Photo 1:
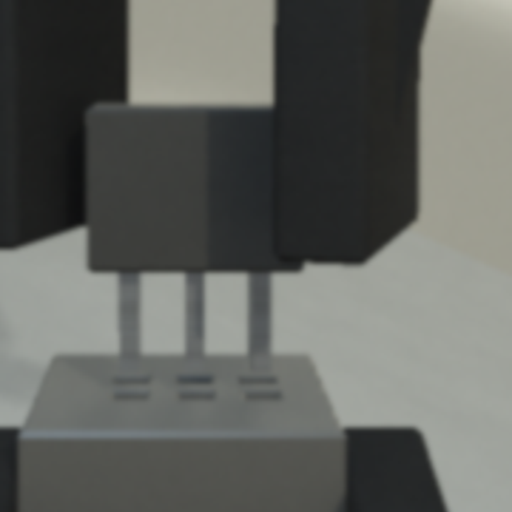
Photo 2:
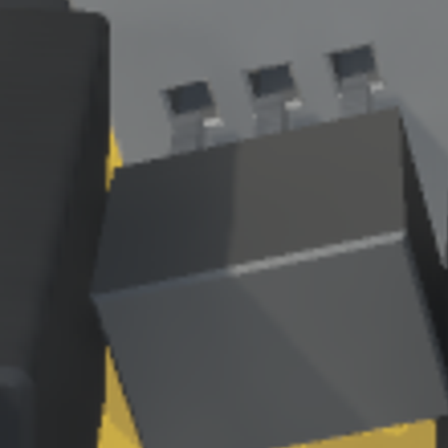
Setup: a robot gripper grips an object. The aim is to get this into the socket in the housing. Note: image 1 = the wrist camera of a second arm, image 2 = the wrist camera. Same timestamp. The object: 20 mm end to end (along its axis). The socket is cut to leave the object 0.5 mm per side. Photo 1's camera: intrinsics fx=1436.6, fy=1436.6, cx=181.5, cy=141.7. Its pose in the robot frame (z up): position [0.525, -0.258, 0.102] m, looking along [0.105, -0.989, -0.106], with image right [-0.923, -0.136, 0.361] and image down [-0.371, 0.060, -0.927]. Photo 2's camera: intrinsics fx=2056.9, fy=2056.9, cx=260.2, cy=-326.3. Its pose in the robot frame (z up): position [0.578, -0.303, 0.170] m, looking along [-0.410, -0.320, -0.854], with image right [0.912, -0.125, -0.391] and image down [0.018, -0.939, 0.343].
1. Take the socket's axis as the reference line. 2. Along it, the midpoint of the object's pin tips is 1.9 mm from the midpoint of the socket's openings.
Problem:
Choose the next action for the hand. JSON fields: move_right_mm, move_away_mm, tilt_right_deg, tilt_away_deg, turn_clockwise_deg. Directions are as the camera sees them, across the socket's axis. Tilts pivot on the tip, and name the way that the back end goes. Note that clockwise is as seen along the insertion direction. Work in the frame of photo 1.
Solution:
{"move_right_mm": 0.0, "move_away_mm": 0.0, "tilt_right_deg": 0, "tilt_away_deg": 0, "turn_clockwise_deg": 0}
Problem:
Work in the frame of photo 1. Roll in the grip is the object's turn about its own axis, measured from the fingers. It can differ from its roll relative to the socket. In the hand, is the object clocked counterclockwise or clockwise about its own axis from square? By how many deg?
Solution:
Counterclockwise, 17.1 degrees
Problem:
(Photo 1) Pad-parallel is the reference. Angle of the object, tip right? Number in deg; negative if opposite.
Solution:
0.0
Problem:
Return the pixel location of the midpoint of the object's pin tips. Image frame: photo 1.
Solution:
(194, 362)
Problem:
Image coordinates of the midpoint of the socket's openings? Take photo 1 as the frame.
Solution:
(195, 386)
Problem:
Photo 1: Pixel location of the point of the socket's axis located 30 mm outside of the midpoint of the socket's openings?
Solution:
(195, 4)
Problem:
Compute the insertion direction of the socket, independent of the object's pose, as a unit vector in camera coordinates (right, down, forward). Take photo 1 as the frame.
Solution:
[0.00, 1.00, 0.06]
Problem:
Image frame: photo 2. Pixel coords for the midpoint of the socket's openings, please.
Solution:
(283, 124)
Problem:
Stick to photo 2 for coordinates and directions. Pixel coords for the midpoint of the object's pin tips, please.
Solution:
(284, 142)
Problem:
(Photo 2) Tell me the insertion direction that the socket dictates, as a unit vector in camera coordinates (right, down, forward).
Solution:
[0.03, -0.33, 0.94]
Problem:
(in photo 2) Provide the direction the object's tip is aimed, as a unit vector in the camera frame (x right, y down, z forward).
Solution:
[0.03, -0.32, 0.95]
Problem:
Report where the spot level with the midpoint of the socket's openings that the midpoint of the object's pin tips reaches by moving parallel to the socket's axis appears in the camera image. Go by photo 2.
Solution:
(284, 125)
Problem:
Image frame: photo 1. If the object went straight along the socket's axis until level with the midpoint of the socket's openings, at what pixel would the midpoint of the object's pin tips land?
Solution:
(194, 386)
